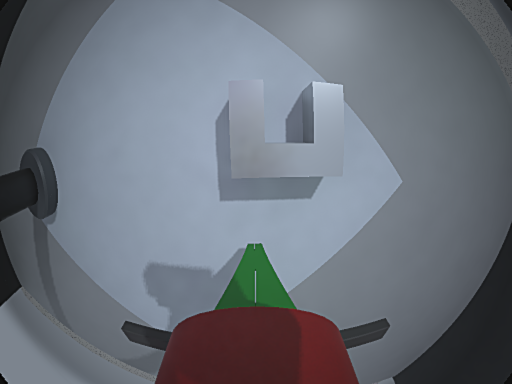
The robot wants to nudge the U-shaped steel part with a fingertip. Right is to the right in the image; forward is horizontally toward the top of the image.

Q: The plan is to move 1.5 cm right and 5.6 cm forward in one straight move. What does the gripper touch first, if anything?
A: The U-shaped steel part

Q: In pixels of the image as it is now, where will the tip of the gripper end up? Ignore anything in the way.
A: (277, 170)
